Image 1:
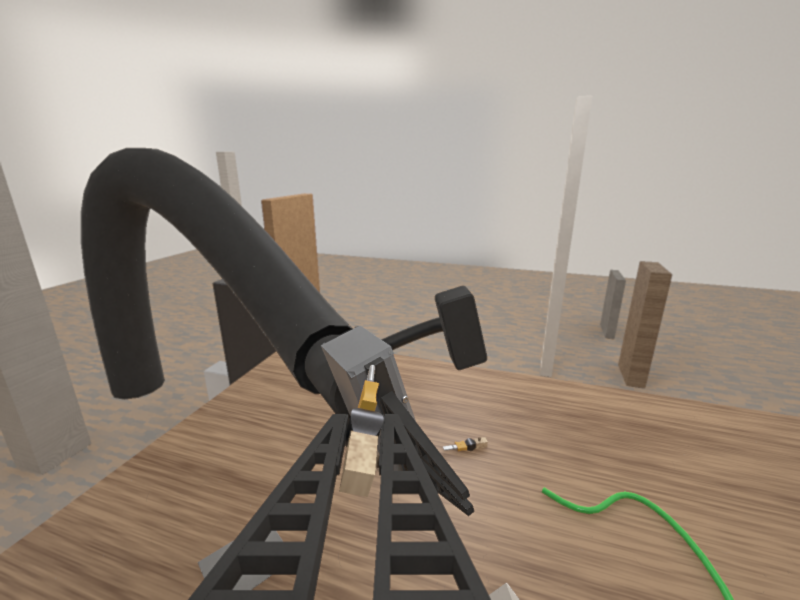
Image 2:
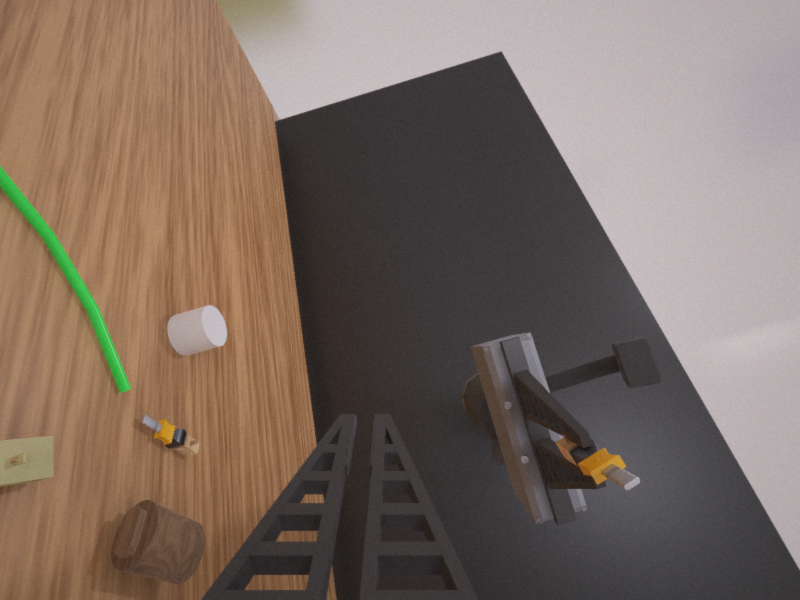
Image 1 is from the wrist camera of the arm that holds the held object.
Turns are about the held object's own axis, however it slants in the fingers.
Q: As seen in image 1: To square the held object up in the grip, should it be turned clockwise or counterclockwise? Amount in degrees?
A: Counterclockwise, 15°

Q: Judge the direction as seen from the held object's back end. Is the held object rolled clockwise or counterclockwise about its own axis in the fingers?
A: Clockwise

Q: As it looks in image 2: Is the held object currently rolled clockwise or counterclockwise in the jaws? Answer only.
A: Counterclockwise

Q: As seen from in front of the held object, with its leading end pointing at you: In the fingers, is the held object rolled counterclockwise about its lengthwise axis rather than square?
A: Yes
